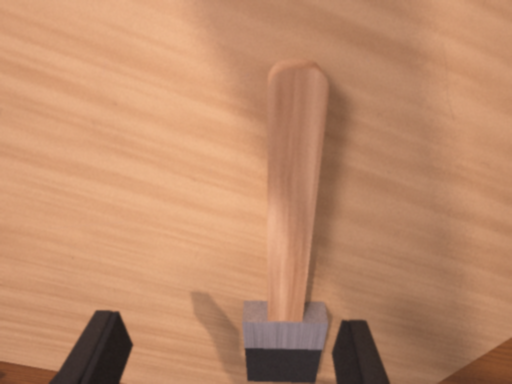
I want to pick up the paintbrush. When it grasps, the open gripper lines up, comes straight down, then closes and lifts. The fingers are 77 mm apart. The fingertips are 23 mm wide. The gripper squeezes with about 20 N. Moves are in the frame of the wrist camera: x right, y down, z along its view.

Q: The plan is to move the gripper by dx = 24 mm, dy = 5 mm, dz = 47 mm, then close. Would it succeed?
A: Yes.
